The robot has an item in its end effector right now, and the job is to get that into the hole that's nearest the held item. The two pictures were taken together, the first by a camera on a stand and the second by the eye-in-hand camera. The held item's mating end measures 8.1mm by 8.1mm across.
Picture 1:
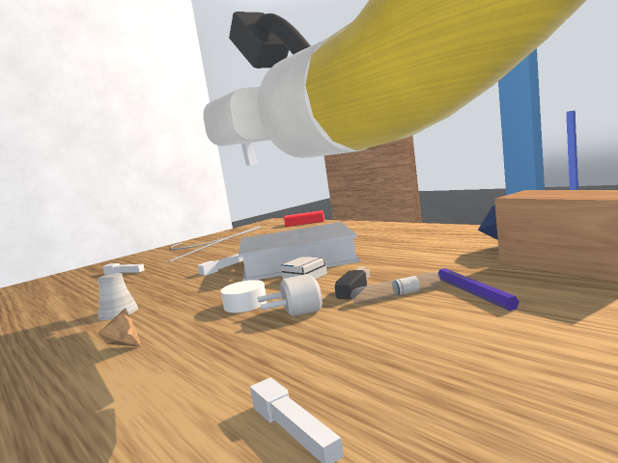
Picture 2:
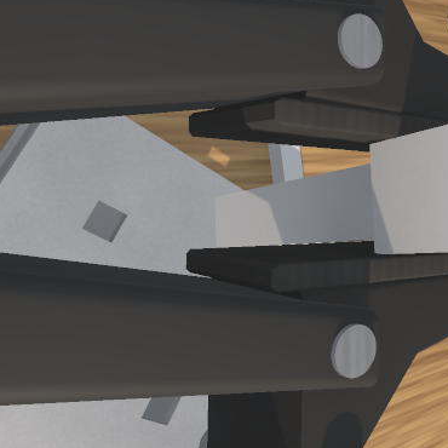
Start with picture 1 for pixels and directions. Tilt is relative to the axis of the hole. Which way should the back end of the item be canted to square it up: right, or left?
It should be canted right.
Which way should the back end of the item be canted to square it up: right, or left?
It should be canted right.
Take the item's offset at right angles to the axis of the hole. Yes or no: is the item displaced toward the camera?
Yes
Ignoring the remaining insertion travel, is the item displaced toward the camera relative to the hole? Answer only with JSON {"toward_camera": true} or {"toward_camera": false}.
{"toward_camera": true}
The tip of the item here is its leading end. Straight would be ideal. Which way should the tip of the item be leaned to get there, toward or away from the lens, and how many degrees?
Toward the lens, 6°
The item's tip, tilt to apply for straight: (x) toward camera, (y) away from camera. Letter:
x
